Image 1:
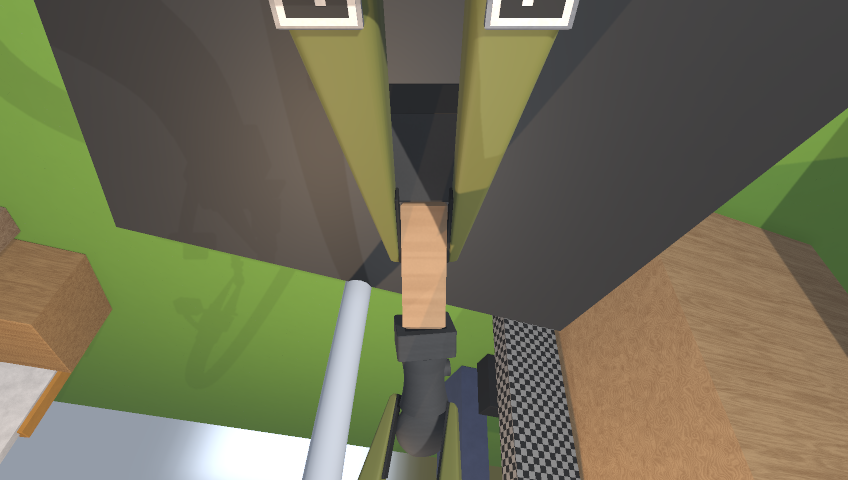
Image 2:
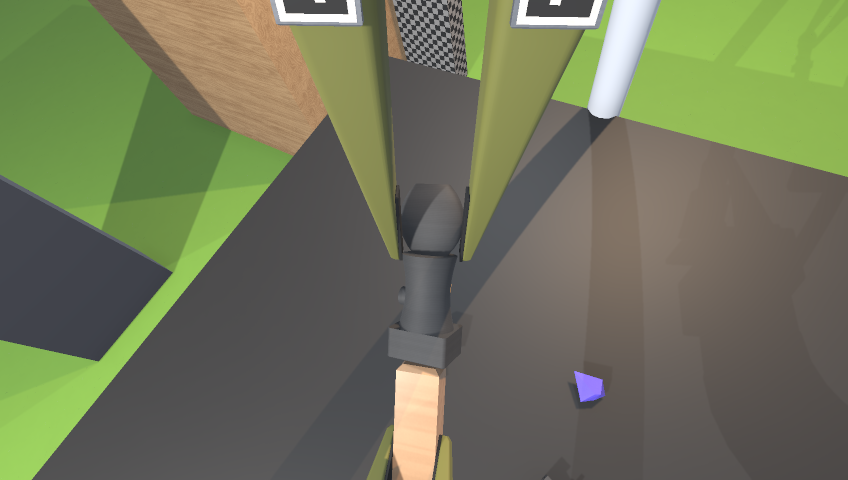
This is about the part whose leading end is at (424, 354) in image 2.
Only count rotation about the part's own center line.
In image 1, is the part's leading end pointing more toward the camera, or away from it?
toward

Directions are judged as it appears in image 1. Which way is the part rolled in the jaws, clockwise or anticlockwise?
anticlockwise

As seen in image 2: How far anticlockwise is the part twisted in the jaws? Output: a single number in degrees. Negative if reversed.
-23.6

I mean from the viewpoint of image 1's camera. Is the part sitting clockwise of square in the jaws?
no
